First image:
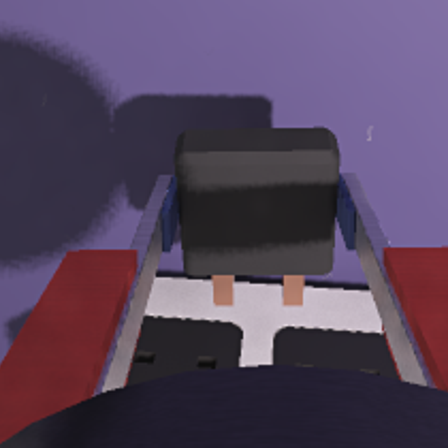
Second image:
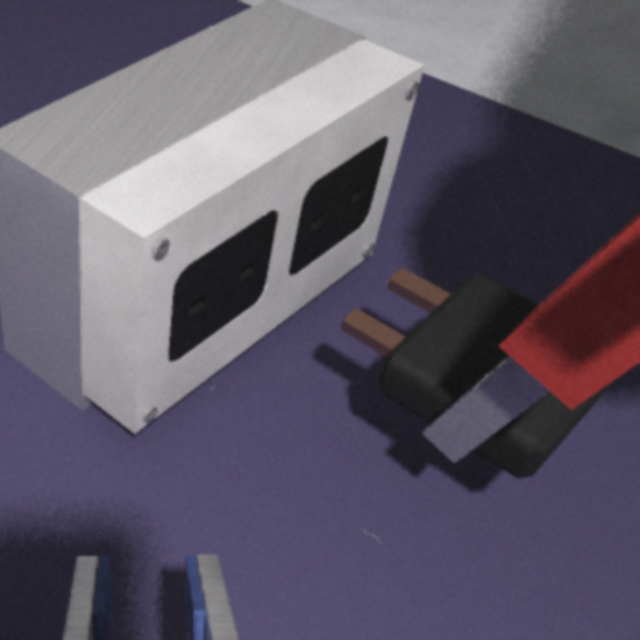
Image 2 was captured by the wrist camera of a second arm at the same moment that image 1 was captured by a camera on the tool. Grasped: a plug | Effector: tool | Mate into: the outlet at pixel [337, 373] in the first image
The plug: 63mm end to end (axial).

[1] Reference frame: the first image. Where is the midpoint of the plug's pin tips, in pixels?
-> (258, 302)

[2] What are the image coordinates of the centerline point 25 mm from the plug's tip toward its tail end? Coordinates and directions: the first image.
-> (257, 244)

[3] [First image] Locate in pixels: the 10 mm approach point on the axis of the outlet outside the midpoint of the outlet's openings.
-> (338, 353)

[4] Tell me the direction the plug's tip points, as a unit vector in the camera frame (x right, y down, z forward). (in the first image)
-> [0.03, 0.88, 0.47]

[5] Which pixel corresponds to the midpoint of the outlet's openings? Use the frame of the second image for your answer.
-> (223, 287)

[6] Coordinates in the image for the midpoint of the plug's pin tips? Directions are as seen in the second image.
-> (370, 297)

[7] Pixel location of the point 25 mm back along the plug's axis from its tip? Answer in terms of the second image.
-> (447, 341)

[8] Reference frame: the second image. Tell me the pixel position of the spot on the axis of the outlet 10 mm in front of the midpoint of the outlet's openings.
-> (250, 304)

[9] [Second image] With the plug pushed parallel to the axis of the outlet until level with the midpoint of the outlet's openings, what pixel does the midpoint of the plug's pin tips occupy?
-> (281, 246)

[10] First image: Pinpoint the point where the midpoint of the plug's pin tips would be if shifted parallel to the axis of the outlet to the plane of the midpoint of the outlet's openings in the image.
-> (259, 367)

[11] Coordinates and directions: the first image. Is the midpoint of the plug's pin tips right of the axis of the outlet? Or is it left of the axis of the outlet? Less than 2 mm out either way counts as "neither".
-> left

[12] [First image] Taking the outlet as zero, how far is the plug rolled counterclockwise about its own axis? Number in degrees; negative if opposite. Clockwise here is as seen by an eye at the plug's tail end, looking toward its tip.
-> +6

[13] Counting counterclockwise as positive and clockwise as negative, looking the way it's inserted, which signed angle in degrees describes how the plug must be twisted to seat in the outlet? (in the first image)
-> -6°
